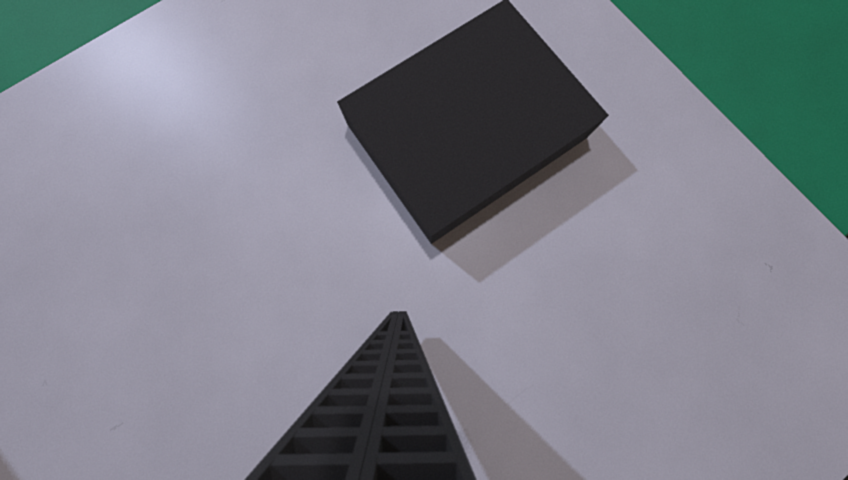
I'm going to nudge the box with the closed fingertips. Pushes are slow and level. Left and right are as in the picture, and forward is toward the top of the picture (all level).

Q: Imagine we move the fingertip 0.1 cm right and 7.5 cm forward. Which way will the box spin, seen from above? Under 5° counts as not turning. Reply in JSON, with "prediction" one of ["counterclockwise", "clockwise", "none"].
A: {"prediction": "clockwise"}

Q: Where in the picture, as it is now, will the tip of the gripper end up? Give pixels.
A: [402, 149]

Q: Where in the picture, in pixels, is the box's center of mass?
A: [469, 120]
